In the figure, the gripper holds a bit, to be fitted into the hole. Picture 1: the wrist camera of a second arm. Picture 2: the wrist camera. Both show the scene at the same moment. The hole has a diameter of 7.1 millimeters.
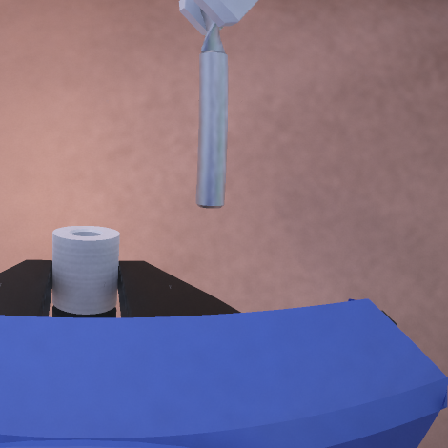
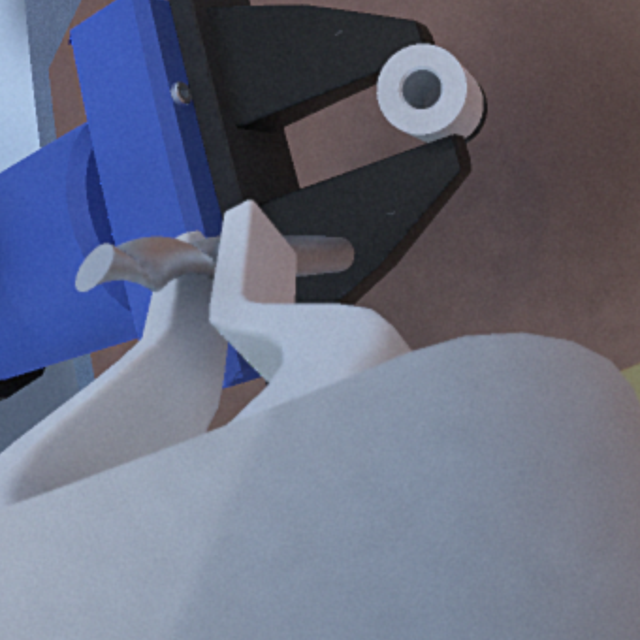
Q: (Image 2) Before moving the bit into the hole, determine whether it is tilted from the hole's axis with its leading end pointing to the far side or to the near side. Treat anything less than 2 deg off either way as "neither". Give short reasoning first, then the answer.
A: If it were straight, the bit would be seen about 19° from end-on
It's seen about 19° from end-on
Its tail end leans 19 - 19 = 0°
Answer: neither
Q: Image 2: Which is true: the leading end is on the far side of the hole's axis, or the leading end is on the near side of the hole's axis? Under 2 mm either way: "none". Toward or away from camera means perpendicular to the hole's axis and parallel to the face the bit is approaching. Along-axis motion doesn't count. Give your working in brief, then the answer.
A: Image 2: leading end at (338, 254), hole at (421, 88)
Image 1: leading end at (209, 206), hole at (86, 232)
Let g be the gap along the axis, d the offset away from image 2's camera, and s the offset downward in image 2
s ≈ 30.9 mm
In image 2 it looks -5.3 mm out along the axis: 0.29 g + 0.89 d - 0.35 s = -5.3
In image 1 it looks 5.3 mm out along the axis: 0.98 g - 0.19 d - 0.12 s = 5.3
Solving: g = 9.8 mm, d = 3.0 mm
Answer: far side
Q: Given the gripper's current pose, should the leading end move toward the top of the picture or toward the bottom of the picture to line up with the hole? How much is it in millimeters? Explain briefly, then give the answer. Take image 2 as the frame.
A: Leading end at (338, 254), hole at (421, 88)
Gap along the axis ≈ 9.8 mm
Pushed straight in, it lands at (357, 253)
Its miss has a component of 176.3 px toward the bottom of the picture
Scale that way ≈ 5.71 px/mm
Offset = 176.3 / 5.71 = 30.9 mm
Answer: up, 30.9 mm
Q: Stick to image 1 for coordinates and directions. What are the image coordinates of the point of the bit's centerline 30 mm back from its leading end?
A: (213, 54)
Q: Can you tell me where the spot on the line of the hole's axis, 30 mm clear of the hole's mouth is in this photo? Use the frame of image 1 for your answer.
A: (88, 106)
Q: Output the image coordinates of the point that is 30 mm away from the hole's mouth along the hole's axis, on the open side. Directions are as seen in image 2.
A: (370, 52)
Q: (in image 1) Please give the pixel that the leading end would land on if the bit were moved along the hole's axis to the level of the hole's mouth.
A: (206, 254)
